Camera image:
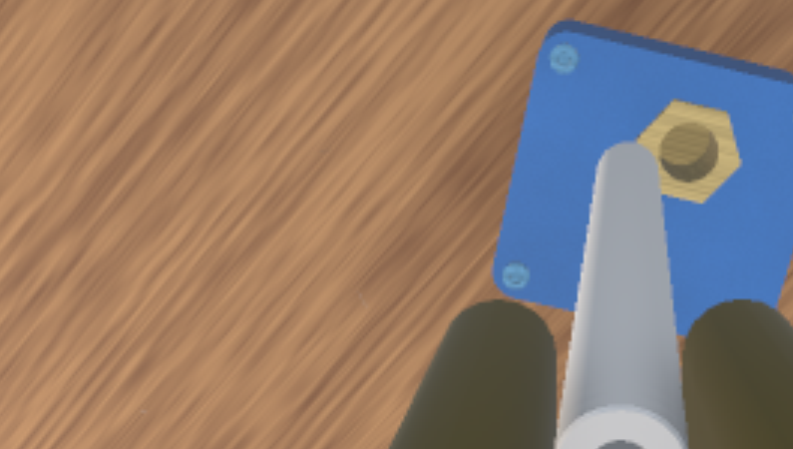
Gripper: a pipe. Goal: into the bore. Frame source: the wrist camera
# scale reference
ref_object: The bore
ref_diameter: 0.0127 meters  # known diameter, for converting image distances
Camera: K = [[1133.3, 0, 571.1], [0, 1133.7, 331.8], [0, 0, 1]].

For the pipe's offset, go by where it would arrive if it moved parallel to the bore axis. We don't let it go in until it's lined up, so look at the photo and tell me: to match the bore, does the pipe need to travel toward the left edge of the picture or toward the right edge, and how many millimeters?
Toward the right edge, 14 mm

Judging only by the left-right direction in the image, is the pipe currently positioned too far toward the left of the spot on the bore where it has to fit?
Yes

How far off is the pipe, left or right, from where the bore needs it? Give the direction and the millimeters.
14 mm left

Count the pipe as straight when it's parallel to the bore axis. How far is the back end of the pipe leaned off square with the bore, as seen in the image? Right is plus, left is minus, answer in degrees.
-2°

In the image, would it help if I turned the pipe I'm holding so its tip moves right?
No

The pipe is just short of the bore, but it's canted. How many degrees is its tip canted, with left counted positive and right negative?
-2°
